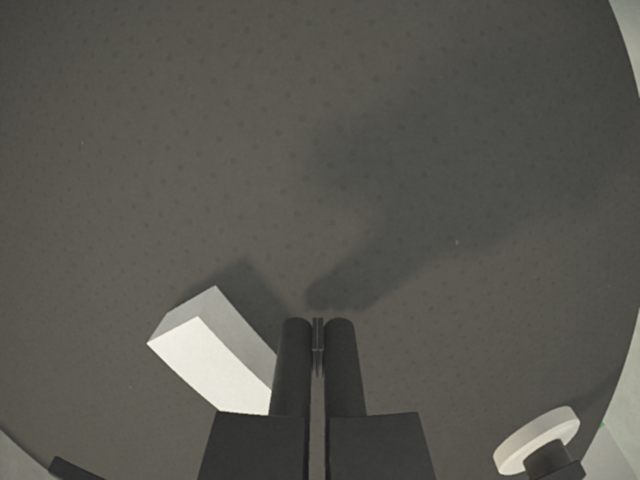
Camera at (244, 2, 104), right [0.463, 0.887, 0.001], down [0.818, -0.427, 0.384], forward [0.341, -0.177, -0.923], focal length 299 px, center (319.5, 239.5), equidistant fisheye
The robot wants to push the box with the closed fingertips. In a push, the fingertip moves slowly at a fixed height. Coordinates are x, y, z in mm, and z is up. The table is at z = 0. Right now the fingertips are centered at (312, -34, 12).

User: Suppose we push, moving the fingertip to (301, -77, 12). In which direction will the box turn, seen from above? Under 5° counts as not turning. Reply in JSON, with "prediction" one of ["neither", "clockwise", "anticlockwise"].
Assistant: {"prediction": "anticlockwise"}
